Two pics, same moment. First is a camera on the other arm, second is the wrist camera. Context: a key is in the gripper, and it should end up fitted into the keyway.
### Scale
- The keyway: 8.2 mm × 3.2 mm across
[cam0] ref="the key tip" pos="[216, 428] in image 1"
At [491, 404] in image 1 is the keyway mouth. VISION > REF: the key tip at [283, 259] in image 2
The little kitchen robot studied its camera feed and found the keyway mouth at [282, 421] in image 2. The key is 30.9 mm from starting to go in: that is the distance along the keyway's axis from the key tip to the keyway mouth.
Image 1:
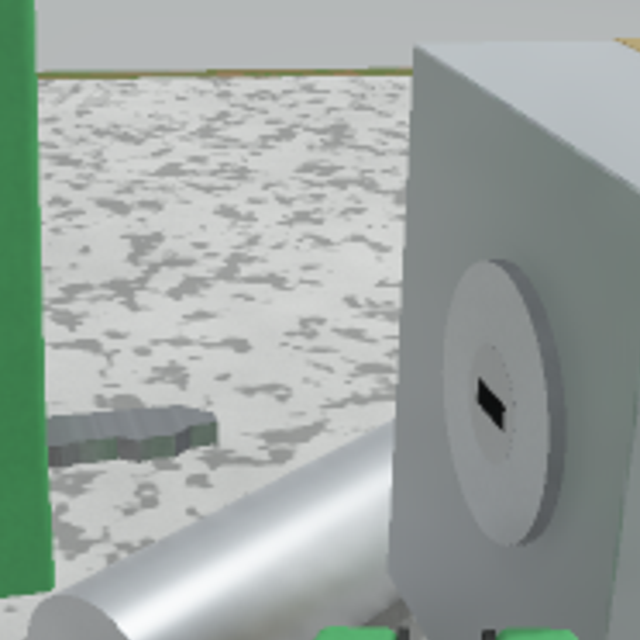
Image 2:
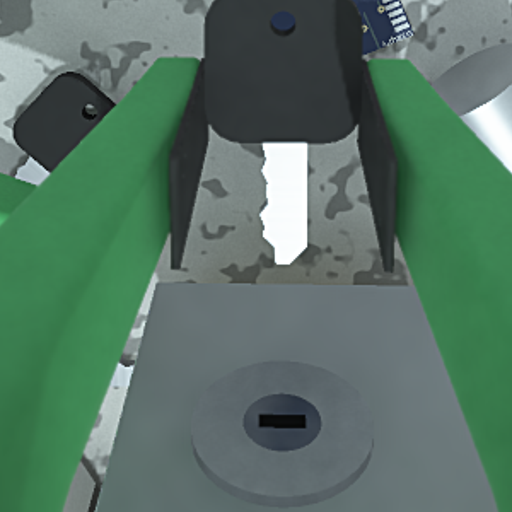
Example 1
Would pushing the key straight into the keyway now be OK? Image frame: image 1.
Yes. It's lined up and straight, so slide it straight in.
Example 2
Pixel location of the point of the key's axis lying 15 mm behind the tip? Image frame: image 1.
[70, 441]
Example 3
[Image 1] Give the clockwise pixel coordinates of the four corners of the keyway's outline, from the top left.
[479, 376], [505, 406], [503, 433], [477, 402]
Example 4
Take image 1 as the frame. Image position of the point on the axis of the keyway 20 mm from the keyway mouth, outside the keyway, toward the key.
[317, 420]
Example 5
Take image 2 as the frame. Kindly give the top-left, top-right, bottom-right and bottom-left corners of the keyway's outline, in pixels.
[258, 414], [305, 415], [306, 428], [258, 427]
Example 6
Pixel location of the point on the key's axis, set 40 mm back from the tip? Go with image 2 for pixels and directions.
[283, 25]
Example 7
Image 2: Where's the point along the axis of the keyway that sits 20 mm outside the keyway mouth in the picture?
[283, 317]
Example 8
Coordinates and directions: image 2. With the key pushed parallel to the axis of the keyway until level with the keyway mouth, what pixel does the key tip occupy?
[282, 422]
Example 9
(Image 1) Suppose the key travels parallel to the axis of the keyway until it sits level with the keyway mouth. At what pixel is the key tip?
[491, 402]
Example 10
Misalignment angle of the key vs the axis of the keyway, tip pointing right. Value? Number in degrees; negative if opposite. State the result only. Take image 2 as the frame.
0
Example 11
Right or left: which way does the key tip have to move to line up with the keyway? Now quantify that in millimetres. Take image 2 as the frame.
0.0 mm
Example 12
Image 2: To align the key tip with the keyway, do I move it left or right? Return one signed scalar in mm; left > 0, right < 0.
0.0
